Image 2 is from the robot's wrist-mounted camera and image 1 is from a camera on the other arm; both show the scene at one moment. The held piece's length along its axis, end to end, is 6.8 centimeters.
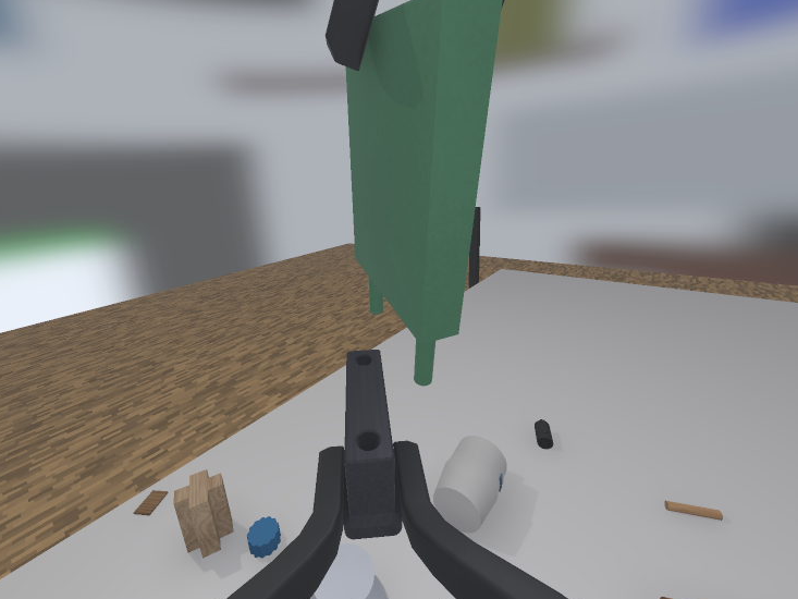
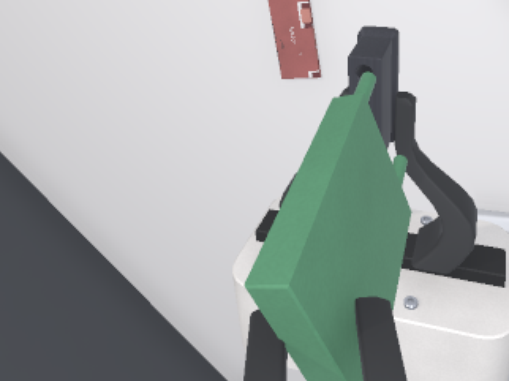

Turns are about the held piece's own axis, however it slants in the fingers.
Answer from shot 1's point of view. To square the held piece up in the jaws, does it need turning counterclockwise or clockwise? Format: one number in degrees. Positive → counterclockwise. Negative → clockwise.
-20
